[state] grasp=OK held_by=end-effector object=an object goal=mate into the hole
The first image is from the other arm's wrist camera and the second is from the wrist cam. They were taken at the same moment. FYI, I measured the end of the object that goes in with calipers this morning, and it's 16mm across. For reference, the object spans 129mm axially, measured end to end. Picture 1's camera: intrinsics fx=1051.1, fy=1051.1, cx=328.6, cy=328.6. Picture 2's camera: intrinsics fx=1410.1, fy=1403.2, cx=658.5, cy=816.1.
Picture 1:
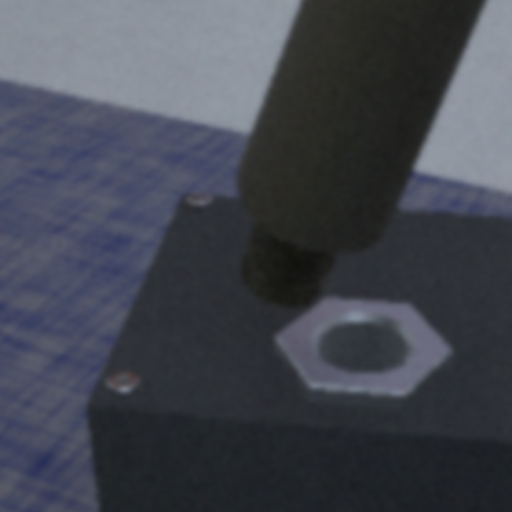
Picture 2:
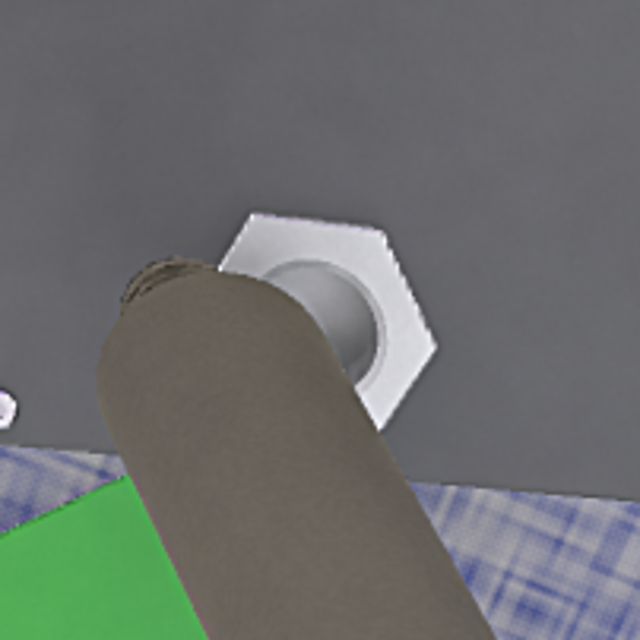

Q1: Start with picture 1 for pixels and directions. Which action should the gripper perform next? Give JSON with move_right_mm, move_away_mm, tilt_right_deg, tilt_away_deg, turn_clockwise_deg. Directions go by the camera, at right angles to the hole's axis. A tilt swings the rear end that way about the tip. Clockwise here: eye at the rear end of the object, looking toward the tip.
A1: {"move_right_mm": 15.9, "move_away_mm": -3.7, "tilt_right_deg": -16, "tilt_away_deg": 14, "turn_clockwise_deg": 0}
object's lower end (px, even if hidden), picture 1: (280, 279)
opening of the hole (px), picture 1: (363, 342)
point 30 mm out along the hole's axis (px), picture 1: (372, 199)
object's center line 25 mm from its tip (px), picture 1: (320, 180)
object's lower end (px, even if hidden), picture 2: (182, 316)
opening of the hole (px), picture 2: (314, 335)
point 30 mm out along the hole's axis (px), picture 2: (306, 377)
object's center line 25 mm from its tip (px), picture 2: (227, 400)
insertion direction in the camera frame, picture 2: [-0.18, -0.46, 0.87]
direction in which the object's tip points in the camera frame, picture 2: [-0.43, -0.63, 0.65]
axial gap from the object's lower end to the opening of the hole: 11 mm
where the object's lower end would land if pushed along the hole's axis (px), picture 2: (192, 303)
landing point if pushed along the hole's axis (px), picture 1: (280, 328)

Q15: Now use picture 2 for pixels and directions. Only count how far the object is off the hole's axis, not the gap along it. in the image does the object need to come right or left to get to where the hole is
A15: right

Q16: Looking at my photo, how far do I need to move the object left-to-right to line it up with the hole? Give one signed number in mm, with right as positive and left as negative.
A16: +16 mm

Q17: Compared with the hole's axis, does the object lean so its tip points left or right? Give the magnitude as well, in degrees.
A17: 15° left

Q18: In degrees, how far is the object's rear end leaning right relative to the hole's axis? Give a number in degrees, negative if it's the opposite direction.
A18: 15
